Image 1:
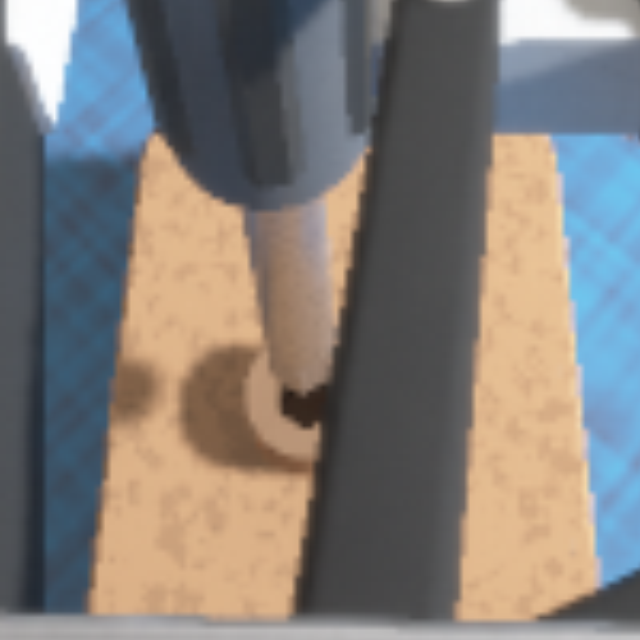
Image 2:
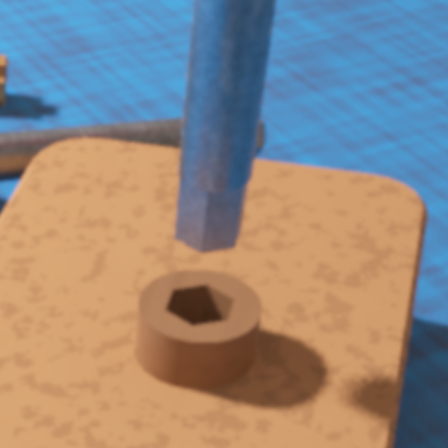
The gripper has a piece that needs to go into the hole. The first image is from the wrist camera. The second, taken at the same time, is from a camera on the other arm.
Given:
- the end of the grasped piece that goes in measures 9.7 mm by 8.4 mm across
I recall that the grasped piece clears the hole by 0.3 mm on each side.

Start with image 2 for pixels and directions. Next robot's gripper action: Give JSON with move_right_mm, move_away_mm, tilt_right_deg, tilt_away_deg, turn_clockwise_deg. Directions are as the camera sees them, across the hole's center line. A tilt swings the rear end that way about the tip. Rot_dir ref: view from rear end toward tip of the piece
{"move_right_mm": 0.0, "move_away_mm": 0.2, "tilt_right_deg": 0, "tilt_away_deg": 0, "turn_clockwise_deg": 0}
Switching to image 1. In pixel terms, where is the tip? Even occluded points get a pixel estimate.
[303, 360]
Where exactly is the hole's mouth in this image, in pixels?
[307, 392]
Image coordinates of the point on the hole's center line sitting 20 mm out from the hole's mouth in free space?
[299, 338]
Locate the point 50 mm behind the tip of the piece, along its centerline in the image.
[280, 190]
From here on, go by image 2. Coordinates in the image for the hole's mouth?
[199, 304]
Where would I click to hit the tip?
[207, 237]
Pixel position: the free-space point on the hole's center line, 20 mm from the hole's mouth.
[214, 182]
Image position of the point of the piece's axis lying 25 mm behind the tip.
[227, 64]
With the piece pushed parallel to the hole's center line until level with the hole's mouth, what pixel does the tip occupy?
[199, 305]
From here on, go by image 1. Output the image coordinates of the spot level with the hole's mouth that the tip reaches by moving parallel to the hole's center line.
[307, 390]
